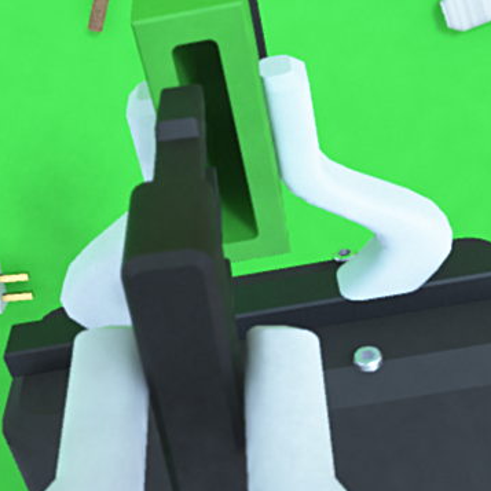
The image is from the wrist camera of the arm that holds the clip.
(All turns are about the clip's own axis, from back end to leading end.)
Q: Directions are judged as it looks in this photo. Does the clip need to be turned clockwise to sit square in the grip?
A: Yes
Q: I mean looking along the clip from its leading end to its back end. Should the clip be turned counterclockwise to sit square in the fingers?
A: Yes
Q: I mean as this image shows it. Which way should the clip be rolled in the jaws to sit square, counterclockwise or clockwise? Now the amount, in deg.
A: Clockwise, 9.0°
